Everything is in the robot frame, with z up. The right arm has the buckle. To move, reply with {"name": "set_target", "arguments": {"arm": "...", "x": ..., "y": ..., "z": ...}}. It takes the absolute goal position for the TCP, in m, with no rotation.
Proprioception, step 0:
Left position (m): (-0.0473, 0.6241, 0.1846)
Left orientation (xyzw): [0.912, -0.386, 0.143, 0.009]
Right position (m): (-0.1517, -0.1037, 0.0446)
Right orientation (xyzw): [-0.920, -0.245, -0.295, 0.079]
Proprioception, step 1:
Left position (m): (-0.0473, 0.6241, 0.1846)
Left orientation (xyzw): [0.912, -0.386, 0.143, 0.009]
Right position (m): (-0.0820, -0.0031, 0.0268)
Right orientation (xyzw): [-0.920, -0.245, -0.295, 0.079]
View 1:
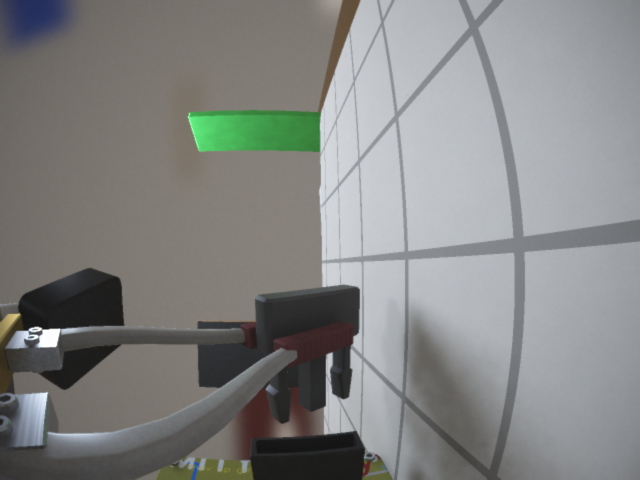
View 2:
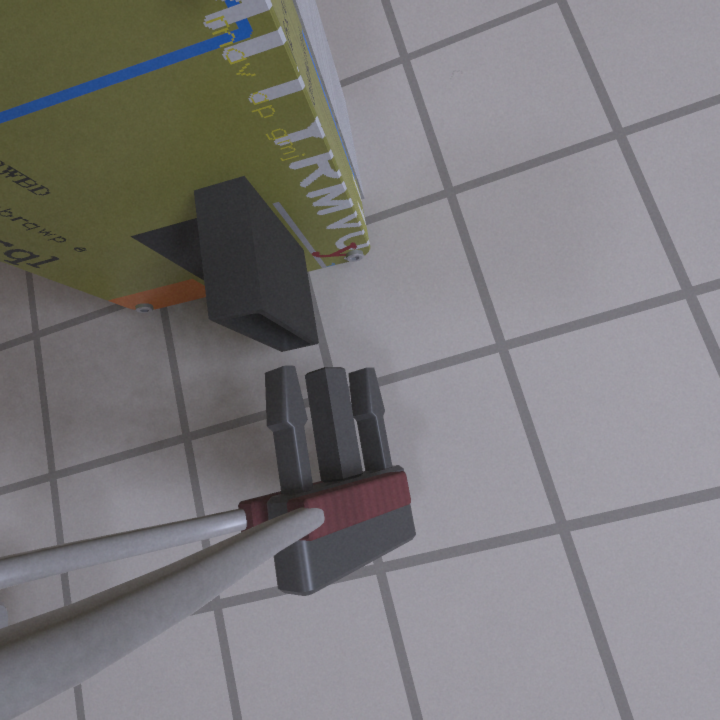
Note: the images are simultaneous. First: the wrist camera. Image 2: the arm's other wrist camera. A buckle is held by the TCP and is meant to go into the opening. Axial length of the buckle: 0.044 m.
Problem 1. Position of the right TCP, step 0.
(-0.1517, -0.1037, 0.0446)
